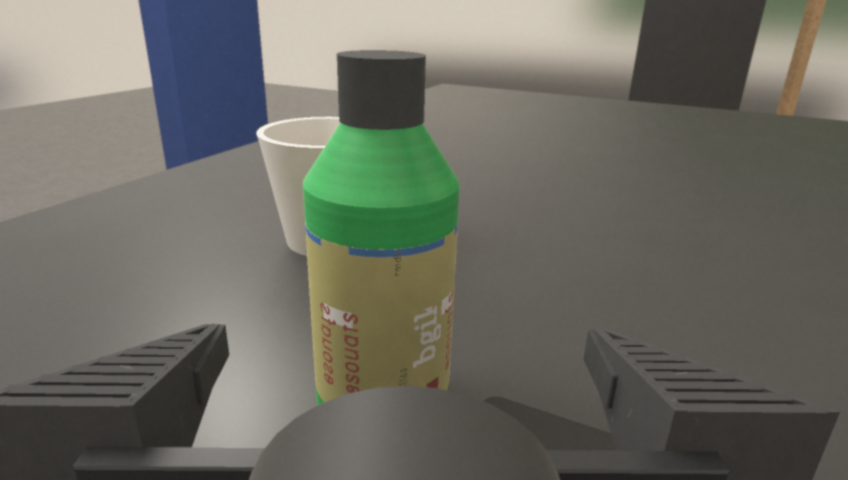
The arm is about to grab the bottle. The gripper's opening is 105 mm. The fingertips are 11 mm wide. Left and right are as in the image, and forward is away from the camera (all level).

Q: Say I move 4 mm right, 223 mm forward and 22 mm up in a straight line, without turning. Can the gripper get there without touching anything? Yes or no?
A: No
